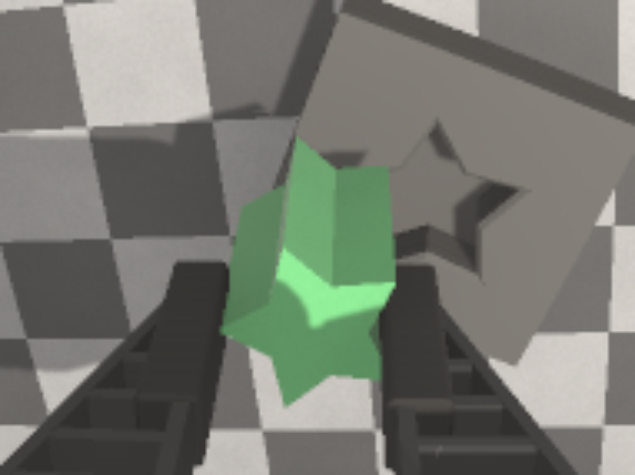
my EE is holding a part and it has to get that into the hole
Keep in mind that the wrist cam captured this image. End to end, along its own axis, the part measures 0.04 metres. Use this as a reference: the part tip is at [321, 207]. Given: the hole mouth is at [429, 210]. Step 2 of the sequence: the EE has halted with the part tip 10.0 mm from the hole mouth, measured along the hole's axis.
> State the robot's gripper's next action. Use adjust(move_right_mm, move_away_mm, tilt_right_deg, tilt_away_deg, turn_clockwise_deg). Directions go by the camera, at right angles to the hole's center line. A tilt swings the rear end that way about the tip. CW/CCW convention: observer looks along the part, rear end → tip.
adjust(18.0, 3.2, -5, 5, 19)
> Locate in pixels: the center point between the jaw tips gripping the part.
[304, 293]
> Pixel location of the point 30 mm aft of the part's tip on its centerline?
[316, 296]
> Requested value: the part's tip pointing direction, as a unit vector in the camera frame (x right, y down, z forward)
[0.01, -0.44, 0.90]
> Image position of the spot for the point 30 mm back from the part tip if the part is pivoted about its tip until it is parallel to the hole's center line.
[297, 310]
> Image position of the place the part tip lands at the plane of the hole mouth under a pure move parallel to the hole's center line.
[328, 179]
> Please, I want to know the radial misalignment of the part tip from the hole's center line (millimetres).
18 mm
